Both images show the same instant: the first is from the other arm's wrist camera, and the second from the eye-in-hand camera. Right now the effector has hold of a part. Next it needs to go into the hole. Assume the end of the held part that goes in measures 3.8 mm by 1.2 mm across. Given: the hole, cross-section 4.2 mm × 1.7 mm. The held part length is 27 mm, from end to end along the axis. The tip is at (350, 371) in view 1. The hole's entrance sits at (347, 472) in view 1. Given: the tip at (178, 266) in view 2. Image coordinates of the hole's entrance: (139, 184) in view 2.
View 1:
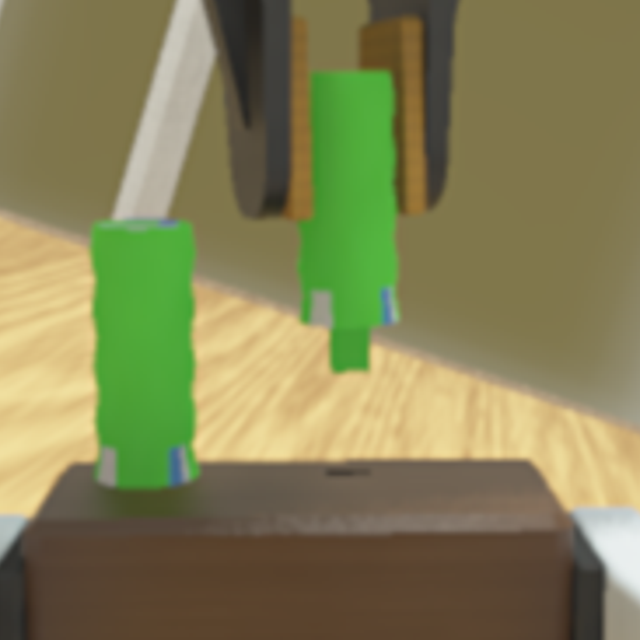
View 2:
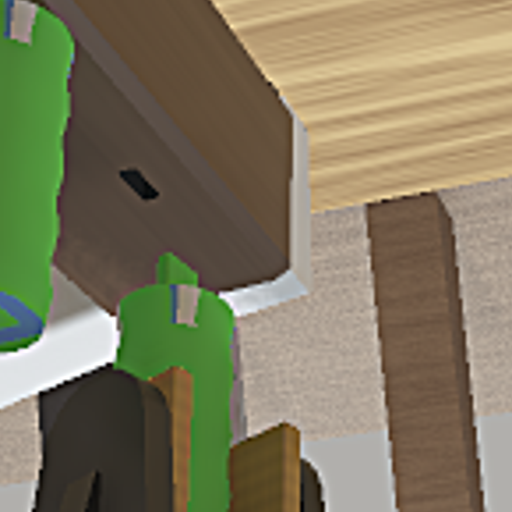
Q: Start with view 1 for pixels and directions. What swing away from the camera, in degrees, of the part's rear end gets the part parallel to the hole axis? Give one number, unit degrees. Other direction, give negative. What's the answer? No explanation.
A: -1
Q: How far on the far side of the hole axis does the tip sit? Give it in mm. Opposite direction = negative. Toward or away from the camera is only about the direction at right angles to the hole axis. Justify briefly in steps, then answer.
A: View 1: tip at (350, 371), hole at (347, 472)
View 2: tip at (178, 266), hole at (139, 184)
Let g be the gap along the axis, d the offset away from view 1's camera, and s the offset to the right in view 1
s ≈ 0.2 mm
In view 1 it looks 9.2 mm out along the axis: 0.96 g + 0.27 d = 9.2
In view 2 it looks 3.4 mm across the axis (right is positive): 0.86 d + 0.51 s = 3.4
Solving: g = 8.5 mm, d = 3.8 mm
Final answer: 3.8
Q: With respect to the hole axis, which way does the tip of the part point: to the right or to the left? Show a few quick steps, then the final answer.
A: Tip at (350, 371)
20 mm back along its center line: (344, 154)
If it were straight, that would be at (351, 154)
The difference has a component of 6.6 px to the left
At about 11.05 px/mm, that's 6.6 / 11.05 = 0.6 mm
Its rear end leans asin(0.6 / 20) = 2° that way, so its tip points to the right
Final answer: Right
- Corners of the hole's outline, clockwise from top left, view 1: (324, 469), (370, 469), (371, 474), (324, 475)
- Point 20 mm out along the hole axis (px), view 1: (348, 253)
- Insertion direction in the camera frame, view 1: [-0.01, 0.99, 0.15]
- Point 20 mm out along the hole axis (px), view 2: (125, 404)
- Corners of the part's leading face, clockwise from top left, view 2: (157, 256), (169, 251), (199, 275), (186, 280)
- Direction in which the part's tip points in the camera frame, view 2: [0.00, -0.91, 0.41]
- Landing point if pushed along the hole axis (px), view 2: (183, 175)
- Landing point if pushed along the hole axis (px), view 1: (350, 461)
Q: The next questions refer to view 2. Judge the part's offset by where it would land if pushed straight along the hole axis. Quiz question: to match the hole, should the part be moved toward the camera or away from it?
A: Away from it
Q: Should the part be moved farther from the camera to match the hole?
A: Yes
